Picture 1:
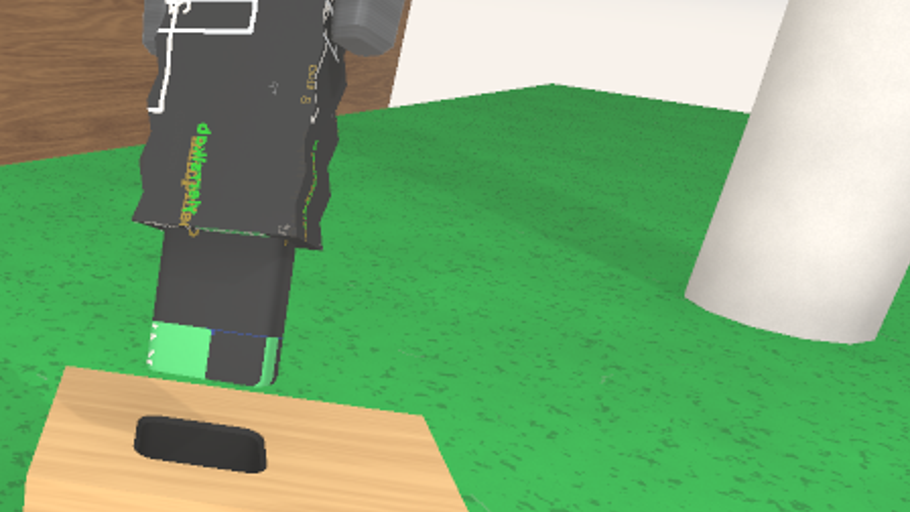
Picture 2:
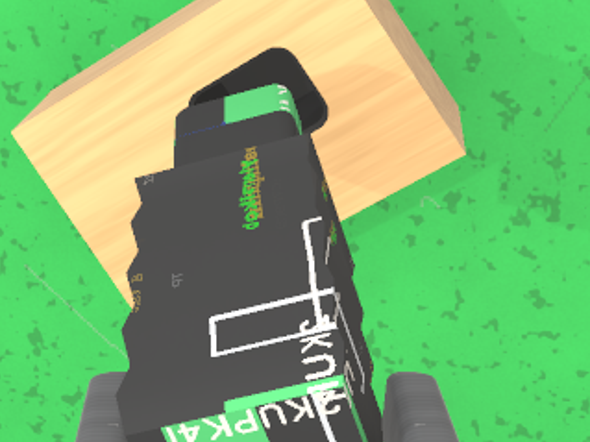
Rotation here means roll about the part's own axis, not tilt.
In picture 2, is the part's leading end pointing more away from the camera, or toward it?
Away

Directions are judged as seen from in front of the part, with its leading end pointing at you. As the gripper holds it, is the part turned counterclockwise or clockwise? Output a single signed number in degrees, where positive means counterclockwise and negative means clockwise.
-17.9

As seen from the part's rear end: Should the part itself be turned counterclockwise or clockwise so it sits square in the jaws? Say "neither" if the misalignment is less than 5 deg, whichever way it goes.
Clockwise
